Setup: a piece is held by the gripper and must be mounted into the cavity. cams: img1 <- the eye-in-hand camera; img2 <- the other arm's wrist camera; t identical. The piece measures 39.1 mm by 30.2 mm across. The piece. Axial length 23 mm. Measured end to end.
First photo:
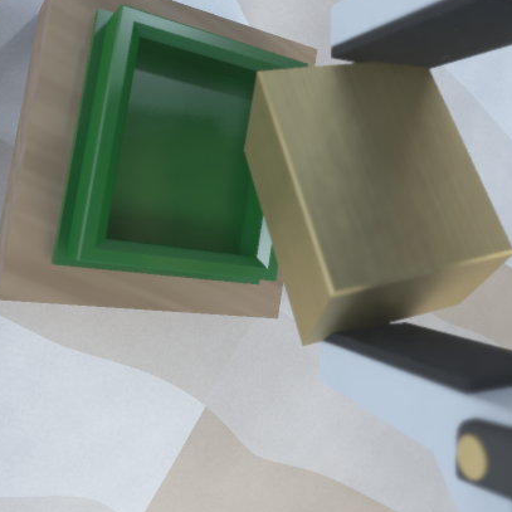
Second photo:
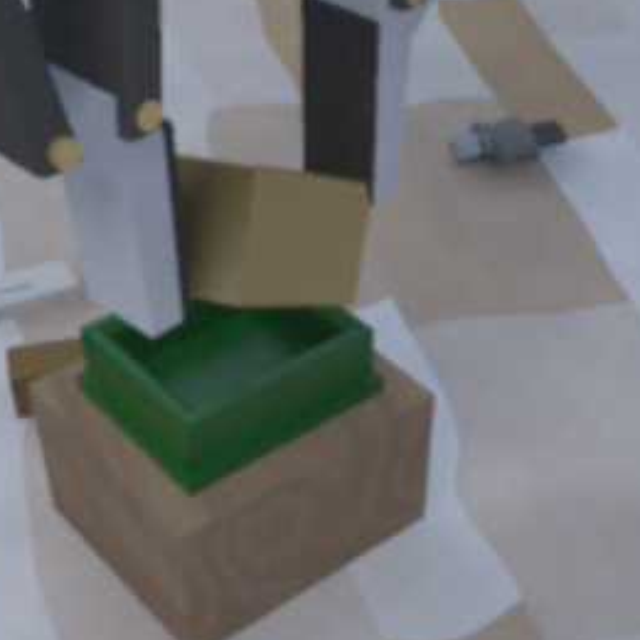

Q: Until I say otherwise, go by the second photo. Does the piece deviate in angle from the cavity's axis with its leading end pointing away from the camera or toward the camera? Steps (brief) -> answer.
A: If it were straight, the piece would be seen about 54° from end-on
It's seen about 85° from end-on
Its rear end leans 85 - 54 = 31° away from the camera, so its leading end points toward the camera
Answer: Toward
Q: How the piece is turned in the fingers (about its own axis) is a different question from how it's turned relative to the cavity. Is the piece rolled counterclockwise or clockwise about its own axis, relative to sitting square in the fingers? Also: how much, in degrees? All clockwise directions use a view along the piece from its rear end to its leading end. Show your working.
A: Across its leading end, its midline runs from [173, 279] to [298, 305]
Square in the fingers, that would run from [185, 280] to [286, 305]
So it's rolled about 13° counterclockwise
Answer: 13 deg counterclockwise
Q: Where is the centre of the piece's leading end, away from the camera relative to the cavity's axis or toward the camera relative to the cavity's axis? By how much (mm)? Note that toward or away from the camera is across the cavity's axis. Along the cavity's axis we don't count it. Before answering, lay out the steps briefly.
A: The second photo: leading end at [234, 292], cavity at [226, 327]
The first photo: leading end at [349, 227], cavity at [204, 152]
Let g be the gap along the axis, d the offset away from the second photo's camera, and s the offset to the right in the second photo
s ≈ 1.9 mm
In the second photo it looks 6.4 mm out along the axis: 0.79 g + 0.61 d = 6.4
In the first photo it looks 19.1 mm across the axis (down is positive): -0.84 d - 0.54 s = 19.1
Solving: g = 26.6 mm, d = -24.0 mm
Answer: 24.0 mm toward
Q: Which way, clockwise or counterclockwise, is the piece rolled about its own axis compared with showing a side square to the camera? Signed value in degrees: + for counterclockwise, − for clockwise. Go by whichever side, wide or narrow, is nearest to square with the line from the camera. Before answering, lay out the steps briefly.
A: Across its leading end, its midline runs from [173, 279] to [298, 305]
Square to the camera, that would run from [156, 281] to [310, 303]
So it's rolled about 35° clockwise
Answer: -35
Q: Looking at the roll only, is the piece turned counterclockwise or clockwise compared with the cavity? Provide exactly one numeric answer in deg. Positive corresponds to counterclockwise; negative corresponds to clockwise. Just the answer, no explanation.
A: 16
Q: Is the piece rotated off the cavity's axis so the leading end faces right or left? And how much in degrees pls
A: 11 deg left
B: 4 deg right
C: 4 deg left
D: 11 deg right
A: A
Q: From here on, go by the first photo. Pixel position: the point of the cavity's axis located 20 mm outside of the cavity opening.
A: [241, 144]
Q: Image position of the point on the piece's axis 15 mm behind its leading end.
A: [370, 186]
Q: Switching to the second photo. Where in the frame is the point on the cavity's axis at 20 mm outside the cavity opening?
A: [221, 249]
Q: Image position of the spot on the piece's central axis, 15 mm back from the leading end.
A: [244, 211]
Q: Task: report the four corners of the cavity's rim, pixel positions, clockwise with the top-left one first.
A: [108, 328], [256, 260], [344, 325], [191, 403]
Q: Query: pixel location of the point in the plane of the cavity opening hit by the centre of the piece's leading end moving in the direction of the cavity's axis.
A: [240, 398]
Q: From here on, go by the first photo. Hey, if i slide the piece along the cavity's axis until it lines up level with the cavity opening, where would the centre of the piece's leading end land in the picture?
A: [287, 223]
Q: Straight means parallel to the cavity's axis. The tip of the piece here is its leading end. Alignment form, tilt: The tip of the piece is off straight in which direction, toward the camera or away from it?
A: The tip is off straight by 14° away from the camera.
